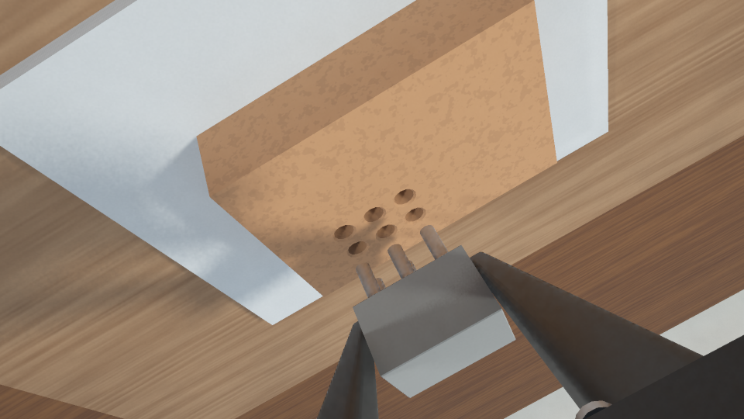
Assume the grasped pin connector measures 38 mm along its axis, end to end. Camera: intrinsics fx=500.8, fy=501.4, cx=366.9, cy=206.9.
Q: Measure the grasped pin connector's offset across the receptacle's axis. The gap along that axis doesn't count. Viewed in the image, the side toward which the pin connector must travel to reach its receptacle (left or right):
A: Left
